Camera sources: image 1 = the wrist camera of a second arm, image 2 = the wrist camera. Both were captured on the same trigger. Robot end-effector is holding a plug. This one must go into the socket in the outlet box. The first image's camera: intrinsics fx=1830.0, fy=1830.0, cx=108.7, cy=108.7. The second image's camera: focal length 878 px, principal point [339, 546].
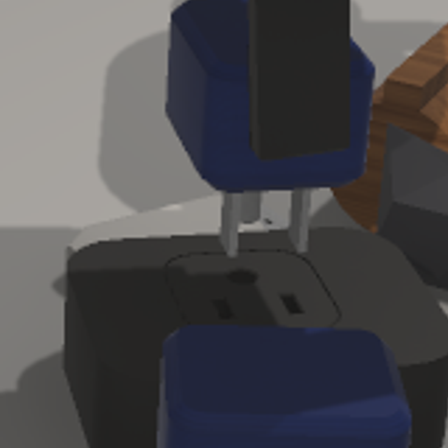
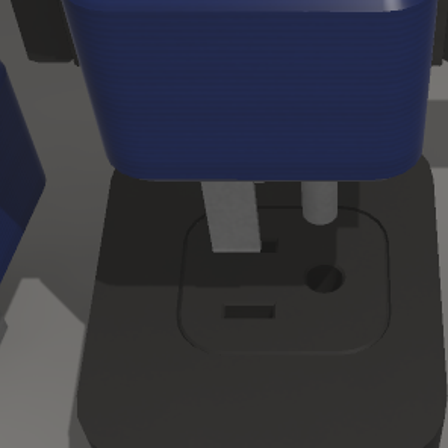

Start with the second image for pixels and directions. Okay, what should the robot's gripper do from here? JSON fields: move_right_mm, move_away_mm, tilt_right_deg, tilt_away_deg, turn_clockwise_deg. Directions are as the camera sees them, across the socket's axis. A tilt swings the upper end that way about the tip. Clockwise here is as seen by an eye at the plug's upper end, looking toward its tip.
{"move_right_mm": 0.4, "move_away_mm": 0.0, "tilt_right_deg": 0, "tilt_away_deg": 0, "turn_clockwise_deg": 0}
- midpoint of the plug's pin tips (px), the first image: [255, 234]
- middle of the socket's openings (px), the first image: [249, 291]
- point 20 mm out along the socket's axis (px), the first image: [257, 193]
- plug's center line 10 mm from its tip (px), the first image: [258, 184]
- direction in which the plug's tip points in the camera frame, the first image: [-0.04, 0.92, 0.40]
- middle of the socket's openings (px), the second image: [284, 276]
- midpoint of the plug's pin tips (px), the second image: [277, 214]
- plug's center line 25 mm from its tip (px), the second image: [262, 40]
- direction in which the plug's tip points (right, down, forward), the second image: [0.00, 0.44, 0.90]
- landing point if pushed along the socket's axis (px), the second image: [282, 276]
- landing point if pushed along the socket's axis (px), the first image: [250, 292]
